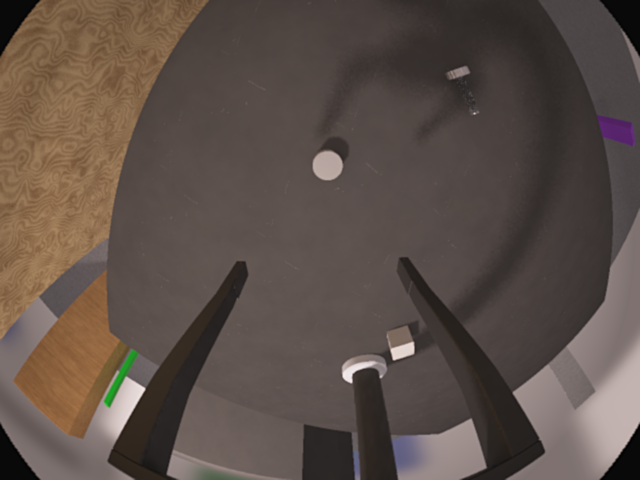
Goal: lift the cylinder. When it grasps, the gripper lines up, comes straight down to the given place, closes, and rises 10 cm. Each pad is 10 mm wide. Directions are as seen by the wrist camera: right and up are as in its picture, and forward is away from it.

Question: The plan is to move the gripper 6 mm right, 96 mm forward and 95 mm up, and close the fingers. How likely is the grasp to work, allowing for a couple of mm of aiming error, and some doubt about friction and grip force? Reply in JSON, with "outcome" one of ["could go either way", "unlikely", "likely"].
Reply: {"outcome": "likely"}

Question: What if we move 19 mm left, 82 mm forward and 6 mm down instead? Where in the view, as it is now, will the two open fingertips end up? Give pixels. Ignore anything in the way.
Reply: [255, 263] and [349, 262]

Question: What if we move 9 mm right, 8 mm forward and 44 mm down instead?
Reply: [267, 332] and [402, 327]
